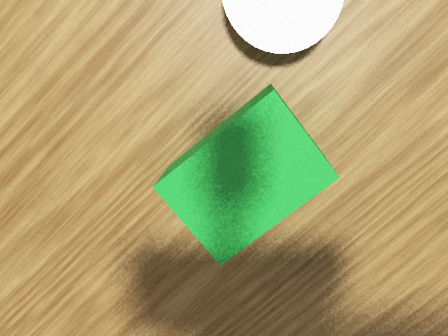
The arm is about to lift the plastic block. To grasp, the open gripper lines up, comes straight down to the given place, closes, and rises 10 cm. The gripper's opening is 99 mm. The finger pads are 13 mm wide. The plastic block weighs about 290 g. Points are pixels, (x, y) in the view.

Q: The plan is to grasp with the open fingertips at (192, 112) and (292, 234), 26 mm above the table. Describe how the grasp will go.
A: It's held firmly, and lifts cleanly.
